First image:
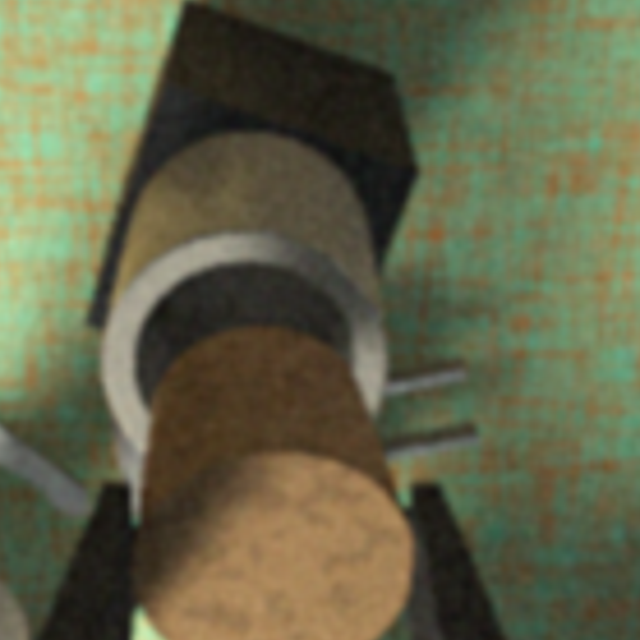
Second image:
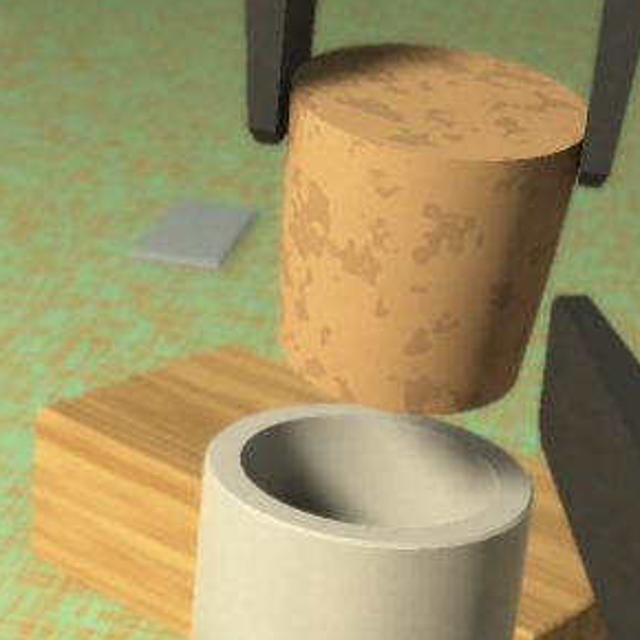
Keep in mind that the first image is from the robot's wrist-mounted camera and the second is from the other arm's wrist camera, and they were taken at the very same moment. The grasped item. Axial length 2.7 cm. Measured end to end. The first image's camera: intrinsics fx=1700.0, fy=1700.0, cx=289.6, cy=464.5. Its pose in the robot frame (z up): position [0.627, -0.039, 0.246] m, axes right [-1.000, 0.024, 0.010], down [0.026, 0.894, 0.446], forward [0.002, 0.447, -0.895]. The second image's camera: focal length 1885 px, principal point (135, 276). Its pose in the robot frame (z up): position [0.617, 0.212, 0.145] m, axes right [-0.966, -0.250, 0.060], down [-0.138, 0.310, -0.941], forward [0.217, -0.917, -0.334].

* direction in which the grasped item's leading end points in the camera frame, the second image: [-0.08, 0.88, 0.47]
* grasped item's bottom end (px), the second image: (398, 350)
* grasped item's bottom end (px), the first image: (258, 420)
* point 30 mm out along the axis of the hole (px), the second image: (400, 181)

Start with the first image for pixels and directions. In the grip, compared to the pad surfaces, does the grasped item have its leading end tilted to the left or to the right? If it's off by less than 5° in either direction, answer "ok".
ok
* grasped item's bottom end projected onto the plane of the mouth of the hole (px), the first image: (259, 372)
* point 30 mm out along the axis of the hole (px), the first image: (240, 485)

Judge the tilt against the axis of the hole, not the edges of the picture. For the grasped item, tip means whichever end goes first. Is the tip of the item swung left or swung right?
It's swung left.

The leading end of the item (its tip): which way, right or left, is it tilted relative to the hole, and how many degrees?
Left, 4°
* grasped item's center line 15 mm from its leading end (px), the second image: (421, 212)
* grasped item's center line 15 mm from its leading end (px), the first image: (266, 500)

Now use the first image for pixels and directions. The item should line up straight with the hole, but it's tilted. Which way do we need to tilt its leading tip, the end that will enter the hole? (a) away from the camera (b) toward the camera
a

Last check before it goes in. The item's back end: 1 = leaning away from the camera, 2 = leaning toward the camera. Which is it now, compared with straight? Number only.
1
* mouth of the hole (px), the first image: (245, 367)
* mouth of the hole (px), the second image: (369, 468)
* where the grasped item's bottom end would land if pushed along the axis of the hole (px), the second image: (384, 473)
